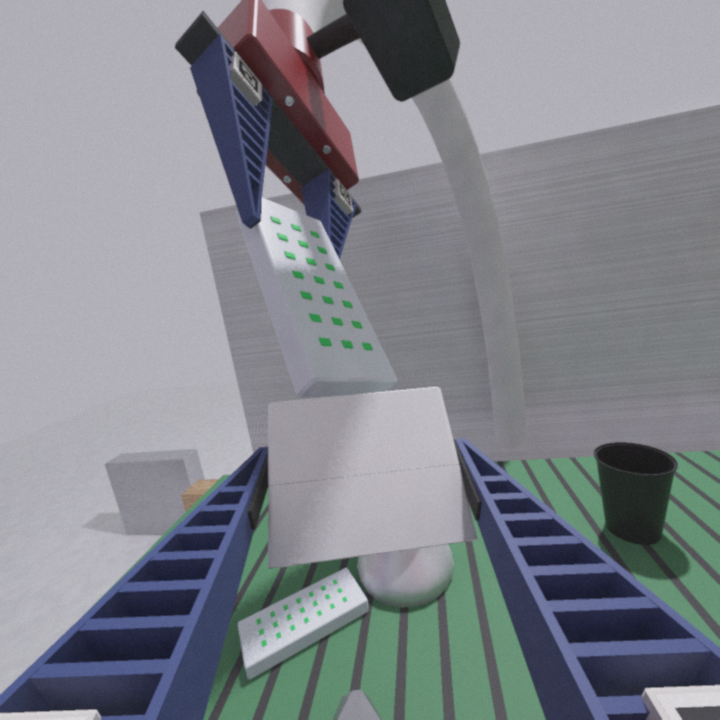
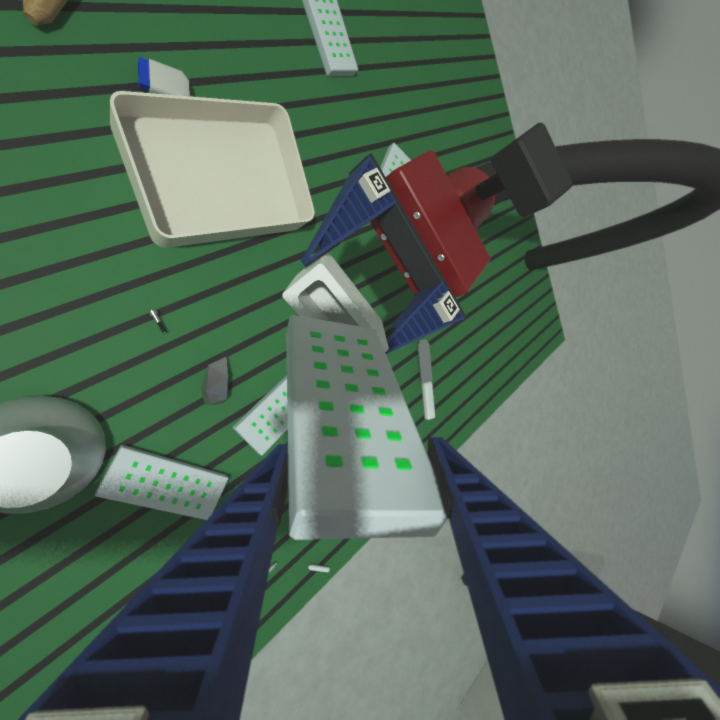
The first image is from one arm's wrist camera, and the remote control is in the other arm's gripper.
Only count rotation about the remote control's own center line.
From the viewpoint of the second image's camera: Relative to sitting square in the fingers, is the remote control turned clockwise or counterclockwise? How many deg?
clockwise, 19°

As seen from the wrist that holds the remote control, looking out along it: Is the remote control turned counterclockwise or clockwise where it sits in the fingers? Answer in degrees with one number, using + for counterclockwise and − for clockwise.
-19

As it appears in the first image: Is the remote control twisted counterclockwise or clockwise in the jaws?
counterclockwise

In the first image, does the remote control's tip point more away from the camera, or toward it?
toward
